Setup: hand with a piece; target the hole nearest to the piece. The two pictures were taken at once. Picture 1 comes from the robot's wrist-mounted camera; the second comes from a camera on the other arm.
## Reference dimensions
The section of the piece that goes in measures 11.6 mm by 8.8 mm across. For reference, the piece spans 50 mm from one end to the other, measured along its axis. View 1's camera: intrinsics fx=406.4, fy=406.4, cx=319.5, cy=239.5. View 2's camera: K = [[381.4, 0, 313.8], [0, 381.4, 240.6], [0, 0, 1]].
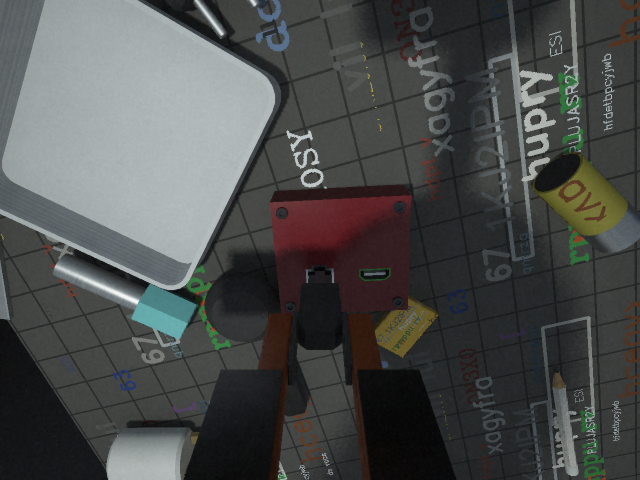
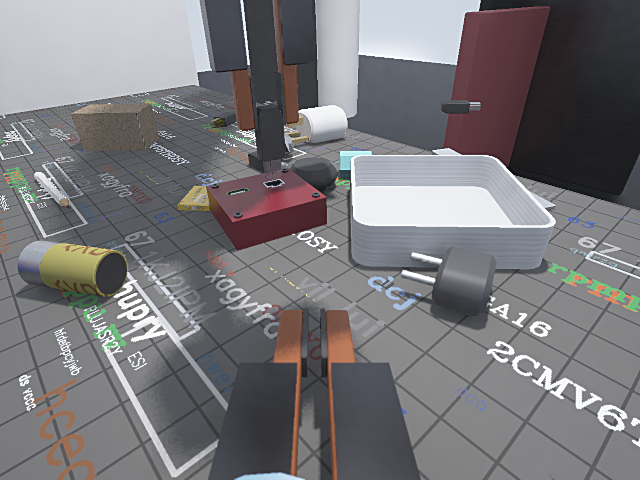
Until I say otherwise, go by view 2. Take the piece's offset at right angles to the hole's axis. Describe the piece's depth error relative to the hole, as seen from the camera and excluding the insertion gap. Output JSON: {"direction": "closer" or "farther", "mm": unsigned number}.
{"direction": "closer", "mm": 0.9}
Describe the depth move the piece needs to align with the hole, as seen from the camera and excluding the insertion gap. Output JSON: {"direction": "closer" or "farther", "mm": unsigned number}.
{"direction": "farther", "mm": 0.9}
